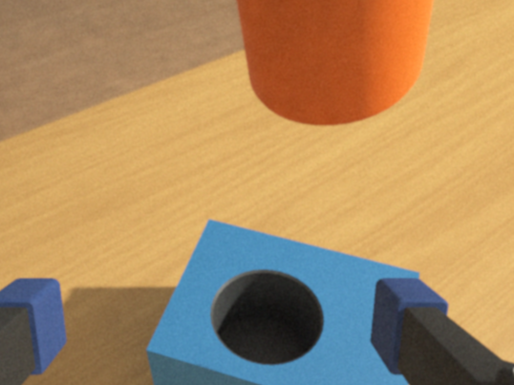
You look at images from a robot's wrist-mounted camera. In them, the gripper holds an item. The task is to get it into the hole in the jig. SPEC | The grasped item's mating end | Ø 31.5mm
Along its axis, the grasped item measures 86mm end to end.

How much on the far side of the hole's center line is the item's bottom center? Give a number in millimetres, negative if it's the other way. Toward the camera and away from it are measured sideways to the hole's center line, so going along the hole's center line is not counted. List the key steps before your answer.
Bottom at (332, 71), hole at (267, 313)
Gap along the axis ≈ 71.8 mm
Pushed straight in, it lands at (285, 292)
Its miss has a component of 24.8 px away from the camera
Scale that way ≈ 2.7 px/mm
Offset = 24.8 / 2.7 = 9.2 mm
So: 9.2

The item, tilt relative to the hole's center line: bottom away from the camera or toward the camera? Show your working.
If it were straight, the item would be seen about 61° from end-on
It's seen about 55° from end-on
Its rear end leans 61 - 55 = 6° toward the camera, so its bottom points away from the camera
So: Away

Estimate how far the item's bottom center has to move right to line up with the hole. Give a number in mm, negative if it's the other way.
-4.2

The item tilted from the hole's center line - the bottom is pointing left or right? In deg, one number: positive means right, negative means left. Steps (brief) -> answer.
Bottom at (332, 71)
10 mm back along its center line: (332, 19)
If it were straight, that would be at (344, 16)
The difference has a component of 11.1 px left
At about 5.84 px/mm, that's 11.1 / 5.84 = 1.9 mm
Its rear end leans asin(1.9 / 10) = 11° that way, so its bottom points right
So: 11
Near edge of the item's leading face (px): (325, 125)
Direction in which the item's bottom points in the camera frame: [0.18, 0.52, 0.83]
